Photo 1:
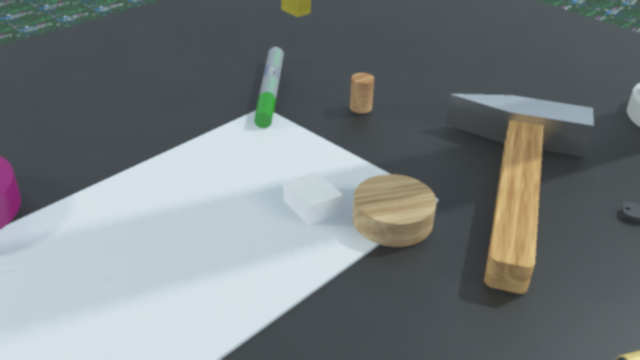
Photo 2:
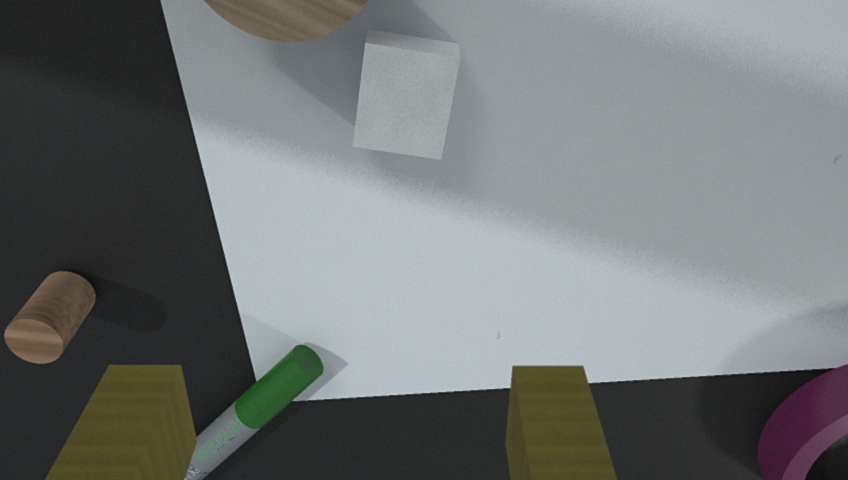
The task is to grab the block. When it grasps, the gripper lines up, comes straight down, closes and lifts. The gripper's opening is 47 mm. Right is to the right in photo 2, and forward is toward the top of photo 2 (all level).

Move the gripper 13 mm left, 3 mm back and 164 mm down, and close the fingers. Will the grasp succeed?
No

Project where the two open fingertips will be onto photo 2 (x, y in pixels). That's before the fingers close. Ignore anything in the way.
[283, 74] and [420, 75]

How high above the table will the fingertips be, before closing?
0 mm
